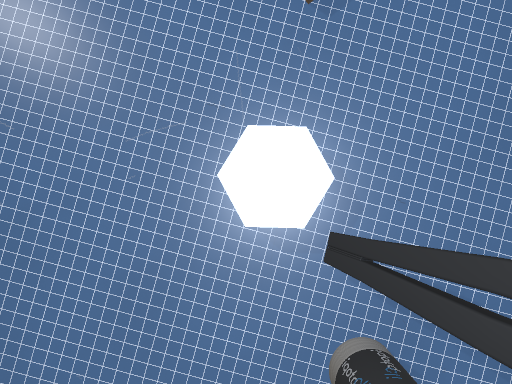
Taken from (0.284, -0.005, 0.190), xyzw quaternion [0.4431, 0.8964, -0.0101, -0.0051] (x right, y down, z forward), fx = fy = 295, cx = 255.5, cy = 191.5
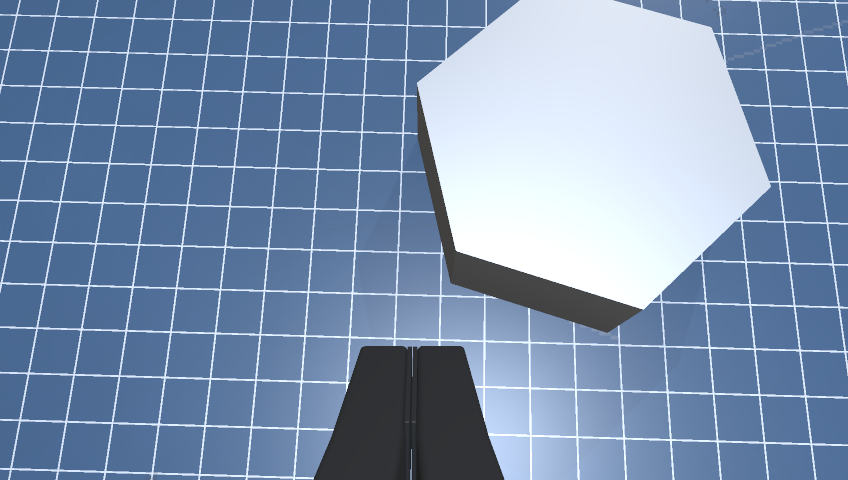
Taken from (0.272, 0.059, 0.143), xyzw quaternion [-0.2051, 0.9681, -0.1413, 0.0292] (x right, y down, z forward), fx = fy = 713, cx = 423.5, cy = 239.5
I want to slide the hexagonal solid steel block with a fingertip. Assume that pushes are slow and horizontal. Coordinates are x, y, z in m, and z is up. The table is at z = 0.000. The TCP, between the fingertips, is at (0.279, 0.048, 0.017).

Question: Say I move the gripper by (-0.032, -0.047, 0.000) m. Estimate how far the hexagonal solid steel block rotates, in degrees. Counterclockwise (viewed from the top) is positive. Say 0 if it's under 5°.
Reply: 31

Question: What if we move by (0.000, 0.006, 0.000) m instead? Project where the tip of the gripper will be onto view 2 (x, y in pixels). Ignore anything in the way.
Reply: (398, 409)
